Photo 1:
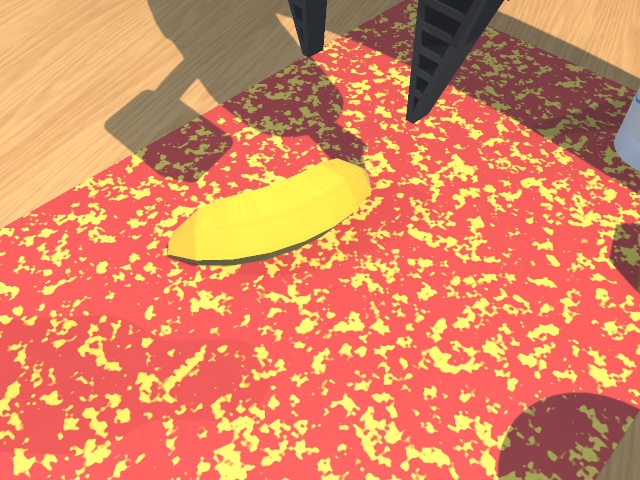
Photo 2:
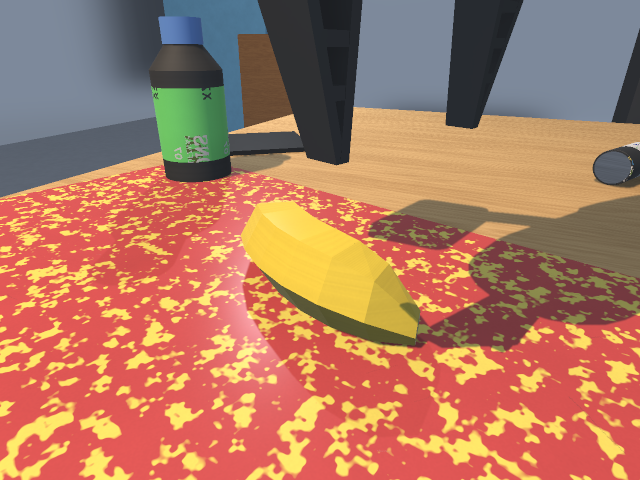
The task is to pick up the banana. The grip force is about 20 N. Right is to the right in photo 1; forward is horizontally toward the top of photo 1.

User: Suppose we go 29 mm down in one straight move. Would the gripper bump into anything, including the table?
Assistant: No.
